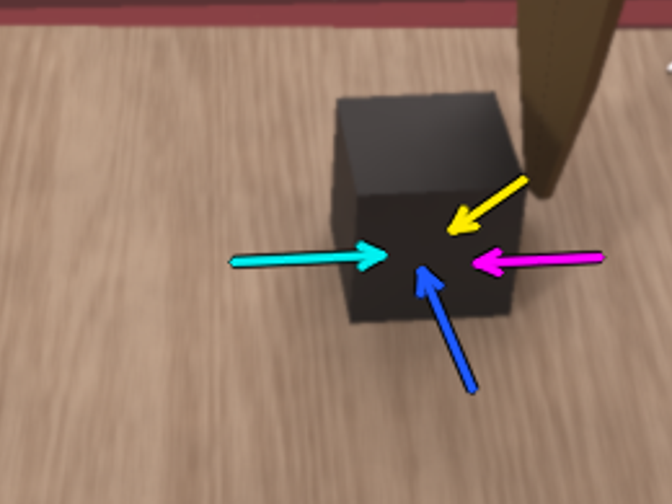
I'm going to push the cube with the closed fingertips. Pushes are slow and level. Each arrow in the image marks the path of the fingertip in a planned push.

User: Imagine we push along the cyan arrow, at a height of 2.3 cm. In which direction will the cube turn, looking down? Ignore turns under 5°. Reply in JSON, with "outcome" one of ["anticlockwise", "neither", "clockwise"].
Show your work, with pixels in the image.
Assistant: The push goes from [234, 261] to [381, 255].
In the image, it goes mostly right.
The center of mass is at [422, 206]. Projected to the push's height, it's at [422, 214].
The push's line passes below the center of mass.
Pushing right, below the center of mass, turns it counterclockwise.
Answer: {"outcome": "anticlockwise"}
